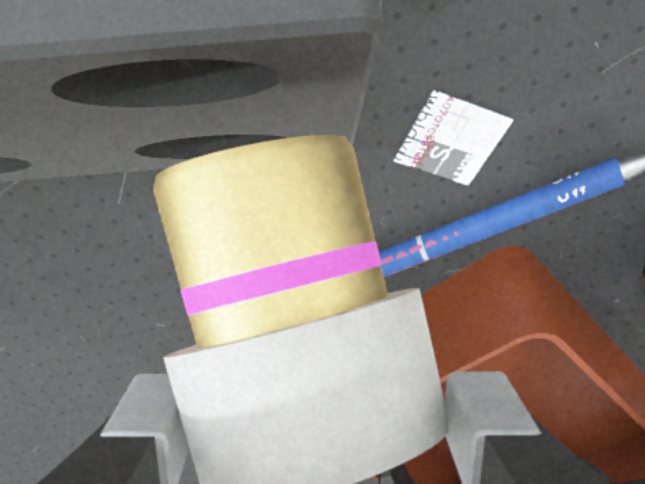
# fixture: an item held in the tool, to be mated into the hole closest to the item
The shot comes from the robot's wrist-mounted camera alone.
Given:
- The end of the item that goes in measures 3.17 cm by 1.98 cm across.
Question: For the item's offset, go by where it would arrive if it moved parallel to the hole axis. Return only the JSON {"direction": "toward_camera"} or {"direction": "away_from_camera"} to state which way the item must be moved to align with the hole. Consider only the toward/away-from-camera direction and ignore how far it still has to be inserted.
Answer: {"direction": "away_from_camera"}
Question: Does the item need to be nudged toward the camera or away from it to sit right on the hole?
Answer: Away from it
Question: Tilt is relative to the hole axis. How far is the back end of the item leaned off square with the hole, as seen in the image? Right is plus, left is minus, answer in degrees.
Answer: 10°
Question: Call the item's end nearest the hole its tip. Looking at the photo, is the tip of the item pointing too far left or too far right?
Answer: It's pointing too far left.
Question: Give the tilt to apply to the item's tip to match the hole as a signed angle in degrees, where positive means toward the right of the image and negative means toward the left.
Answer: +10°
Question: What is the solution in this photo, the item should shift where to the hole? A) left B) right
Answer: A
